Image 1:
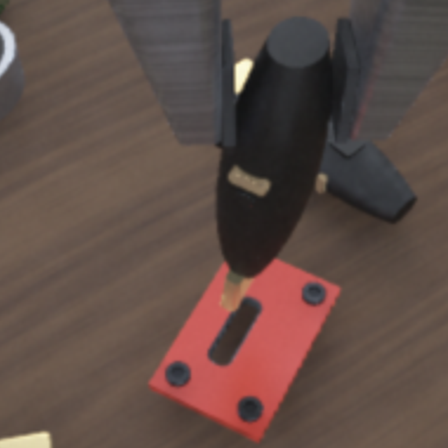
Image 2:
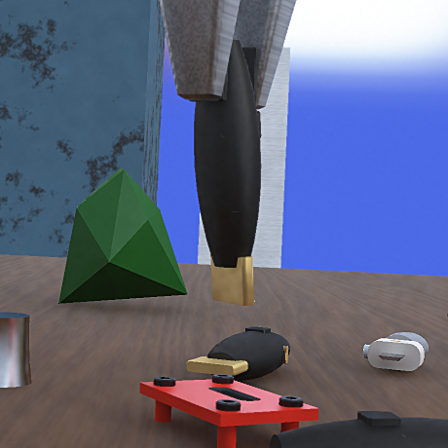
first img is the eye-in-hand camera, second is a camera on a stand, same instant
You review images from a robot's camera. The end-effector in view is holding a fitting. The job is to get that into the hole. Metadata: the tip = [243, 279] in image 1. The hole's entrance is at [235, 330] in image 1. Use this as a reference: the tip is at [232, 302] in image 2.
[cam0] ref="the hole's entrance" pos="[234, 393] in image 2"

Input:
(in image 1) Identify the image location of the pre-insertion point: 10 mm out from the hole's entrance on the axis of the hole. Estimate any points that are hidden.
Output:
[235, 311]
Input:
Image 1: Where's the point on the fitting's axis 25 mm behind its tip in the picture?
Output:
[257, 221]
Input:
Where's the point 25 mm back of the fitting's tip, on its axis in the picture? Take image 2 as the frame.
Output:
[229, 216]
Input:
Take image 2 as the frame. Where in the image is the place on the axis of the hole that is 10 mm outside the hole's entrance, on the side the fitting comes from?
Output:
[235, 359]
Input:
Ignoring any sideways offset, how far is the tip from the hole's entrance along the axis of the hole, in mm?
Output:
26.7 mm
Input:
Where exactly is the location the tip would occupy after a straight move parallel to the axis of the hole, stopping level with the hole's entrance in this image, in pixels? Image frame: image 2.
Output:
[228, 394]
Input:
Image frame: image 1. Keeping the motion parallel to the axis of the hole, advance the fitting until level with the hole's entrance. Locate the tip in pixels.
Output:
[242, 332]
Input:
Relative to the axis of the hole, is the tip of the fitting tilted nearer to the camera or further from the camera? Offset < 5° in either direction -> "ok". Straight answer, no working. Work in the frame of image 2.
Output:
ok
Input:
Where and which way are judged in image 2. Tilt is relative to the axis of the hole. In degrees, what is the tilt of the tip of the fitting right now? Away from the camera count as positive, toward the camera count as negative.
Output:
+3°
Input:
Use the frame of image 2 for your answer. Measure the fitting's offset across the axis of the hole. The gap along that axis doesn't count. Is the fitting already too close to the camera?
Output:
Yes
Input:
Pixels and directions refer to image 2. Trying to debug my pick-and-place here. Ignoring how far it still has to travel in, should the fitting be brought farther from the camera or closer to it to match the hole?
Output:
Farther
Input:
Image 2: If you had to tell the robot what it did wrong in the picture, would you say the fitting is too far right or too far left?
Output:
I'd say it's too far left.
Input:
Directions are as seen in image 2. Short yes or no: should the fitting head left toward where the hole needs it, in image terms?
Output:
No
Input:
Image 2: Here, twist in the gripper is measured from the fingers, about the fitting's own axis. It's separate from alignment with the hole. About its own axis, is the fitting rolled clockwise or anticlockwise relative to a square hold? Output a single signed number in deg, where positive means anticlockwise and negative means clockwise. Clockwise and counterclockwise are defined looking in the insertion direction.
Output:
-29
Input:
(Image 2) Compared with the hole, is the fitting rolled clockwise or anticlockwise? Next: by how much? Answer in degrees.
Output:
anticlockwise, 2°
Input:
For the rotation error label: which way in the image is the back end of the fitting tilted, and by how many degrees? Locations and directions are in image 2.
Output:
Left, 5°
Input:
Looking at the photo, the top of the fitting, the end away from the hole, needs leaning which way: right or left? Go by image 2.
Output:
right
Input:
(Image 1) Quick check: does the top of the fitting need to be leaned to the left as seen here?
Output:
Yes.
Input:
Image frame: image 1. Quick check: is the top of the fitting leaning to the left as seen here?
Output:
No.
